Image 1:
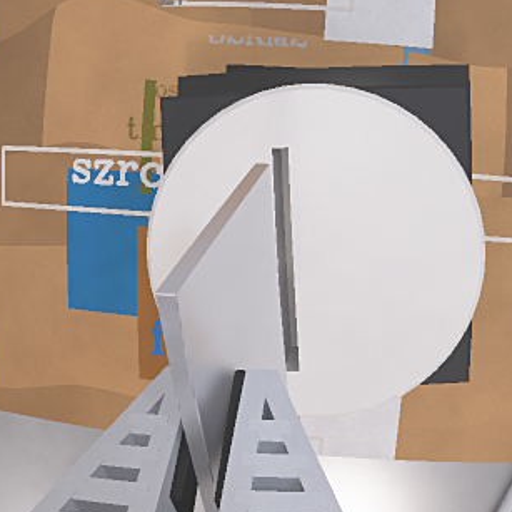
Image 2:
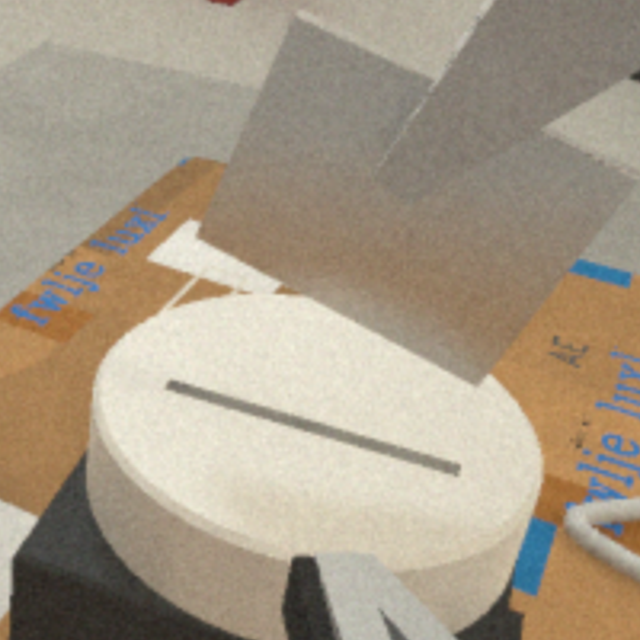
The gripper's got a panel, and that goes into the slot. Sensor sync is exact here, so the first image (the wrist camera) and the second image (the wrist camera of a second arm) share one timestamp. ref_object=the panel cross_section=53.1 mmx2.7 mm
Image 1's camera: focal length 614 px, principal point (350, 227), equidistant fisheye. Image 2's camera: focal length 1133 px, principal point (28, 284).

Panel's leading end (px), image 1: (273, 293)
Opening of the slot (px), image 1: (285, 263)
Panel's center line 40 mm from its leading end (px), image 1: (211, 434)
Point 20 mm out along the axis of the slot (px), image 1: (275, 284)
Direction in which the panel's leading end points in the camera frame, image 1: [0.11, -0.41, 0.90]
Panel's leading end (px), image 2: (333, 306)
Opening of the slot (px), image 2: (306, 425)
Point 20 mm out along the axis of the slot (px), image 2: (325, 334)
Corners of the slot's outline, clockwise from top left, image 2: (169, 378), (461, 464), (458, 477), (163, 389)
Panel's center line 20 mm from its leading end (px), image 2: (385, 221)
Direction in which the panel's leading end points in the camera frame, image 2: [-0.22, 0.70, 0.68]
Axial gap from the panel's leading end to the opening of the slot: 25.7 mm
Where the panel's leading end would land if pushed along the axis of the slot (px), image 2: (309, 425)
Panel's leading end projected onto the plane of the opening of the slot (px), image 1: (286, 265)
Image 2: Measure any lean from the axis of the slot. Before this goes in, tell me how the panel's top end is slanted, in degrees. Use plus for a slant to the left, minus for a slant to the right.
-14.5°
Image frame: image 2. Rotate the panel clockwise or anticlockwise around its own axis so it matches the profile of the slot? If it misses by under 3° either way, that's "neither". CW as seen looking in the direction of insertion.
neither
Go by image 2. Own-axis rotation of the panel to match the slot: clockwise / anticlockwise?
Anticlockwise
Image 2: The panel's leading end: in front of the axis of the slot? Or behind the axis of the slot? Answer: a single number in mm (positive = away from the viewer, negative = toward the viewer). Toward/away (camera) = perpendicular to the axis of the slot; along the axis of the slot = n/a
0.2
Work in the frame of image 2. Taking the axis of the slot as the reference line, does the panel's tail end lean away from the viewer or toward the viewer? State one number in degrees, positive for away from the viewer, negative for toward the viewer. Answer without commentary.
-8.9
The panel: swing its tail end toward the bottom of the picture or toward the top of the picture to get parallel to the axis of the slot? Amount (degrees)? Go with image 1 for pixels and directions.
Up, 15.7°
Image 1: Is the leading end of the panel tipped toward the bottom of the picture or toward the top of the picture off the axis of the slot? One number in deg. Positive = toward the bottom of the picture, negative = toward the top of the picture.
-15.7
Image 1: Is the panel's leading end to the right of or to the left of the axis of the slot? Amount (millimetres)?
Right, 0.3 mm
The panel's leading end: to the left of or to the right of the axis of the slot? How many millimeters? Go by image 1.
Right, 0.3 mm
